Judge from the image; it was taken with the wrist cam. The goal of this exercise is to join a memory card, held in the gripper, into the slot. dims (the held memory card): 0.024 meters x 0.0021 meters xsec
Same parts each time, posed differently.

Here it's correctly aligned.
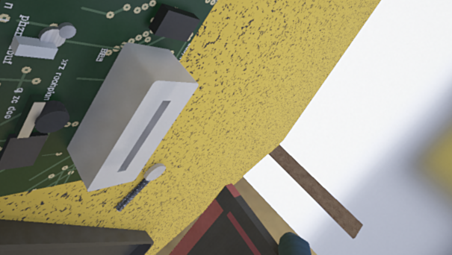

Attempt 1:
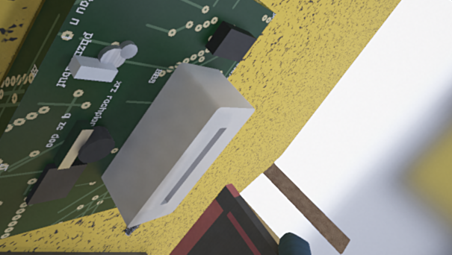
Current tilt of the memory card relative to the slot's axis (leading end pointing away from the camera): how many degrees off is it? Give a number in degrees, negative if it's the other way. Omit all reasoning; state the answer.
0
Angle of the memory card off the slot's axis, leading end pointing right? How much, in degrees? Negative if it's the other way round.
0
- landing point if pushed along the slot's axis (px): x=175, y=187

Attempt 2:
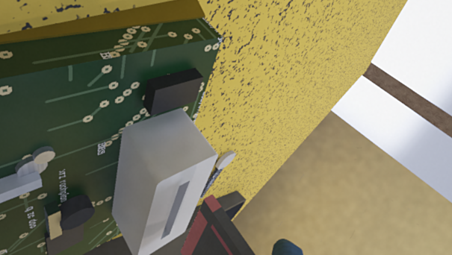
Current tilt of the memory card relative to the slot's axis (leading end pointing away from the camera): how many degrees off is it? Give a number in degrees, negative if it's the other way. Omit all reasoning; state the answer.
0
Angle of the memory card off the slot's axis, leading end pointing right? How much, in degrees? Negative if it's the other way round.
0
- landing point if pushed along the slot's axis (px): x=180, y=203

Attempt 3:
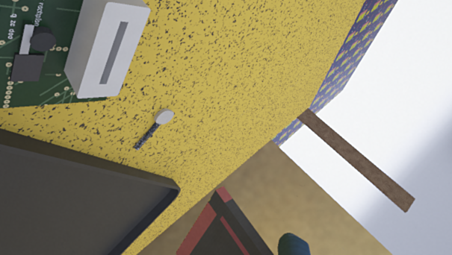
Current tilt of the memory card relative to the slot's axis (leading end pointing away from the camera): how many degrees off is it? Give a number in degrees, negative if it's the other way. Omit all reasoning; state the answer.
-3
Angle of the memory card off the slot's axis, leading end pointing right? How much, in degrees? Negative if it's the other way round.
-1
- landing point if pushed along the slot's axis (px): x=95, y=54

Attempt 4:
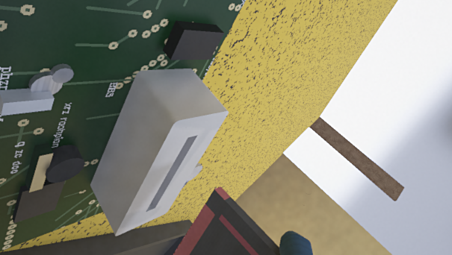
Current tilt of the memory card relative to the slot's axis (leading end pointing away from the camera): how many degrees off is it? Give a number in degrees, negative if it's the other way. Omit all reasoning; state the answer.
1
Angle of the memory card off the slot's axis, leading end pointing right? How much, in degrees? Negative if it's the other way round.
-7
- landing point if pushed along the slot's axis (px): x=166, y=190

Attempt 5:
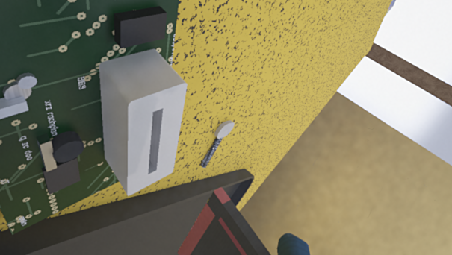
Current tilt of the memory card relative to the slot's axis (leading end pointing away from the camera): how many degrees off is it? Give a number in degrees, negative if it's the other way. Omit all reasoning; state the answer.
-2
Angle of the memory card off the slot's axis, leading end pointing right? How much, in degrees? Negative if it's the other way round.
2
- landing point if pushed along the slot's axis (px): x=146, y=149

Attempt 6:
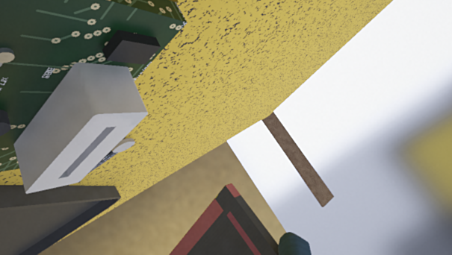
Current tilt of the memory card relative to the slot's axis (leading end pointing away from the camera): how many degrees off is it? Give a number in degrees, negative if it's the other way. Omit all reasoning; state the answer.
11
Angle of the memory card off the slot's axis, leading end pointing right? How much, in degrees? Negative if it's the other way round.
-8
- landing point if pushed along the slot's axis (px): x=149, y=112

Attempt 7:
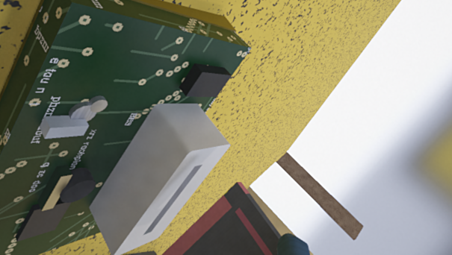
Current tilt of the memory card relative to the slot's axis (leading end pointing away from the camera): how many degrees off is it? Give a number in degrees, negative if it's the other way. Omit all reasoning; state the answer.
-1
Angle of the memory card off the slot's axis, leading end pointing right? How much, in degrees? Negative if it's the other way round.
1
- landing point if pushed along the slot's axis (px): x=177, y=187
